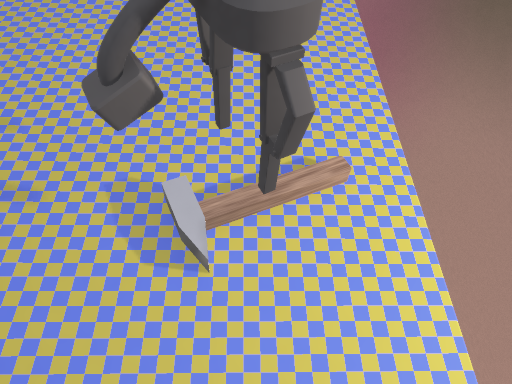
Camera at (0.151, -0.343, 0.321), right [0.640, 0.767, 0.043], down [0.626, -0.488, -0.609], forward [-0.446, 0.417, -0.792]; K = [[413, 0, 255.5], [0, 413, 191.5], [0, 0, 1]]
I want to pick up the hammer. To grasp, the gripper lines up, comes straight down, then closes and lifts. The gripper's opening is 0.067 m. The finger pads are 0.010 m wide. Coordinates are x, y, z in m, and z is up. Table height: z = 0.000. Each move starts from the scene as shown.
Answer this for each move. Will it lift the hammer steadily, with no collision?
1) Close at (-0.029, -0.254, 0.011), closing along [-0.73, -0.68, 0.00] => Yes.
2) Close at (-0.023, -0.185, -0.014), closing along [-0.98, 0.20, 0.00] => No.
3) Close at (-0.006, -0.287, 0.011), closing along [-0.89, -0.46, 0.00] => No.
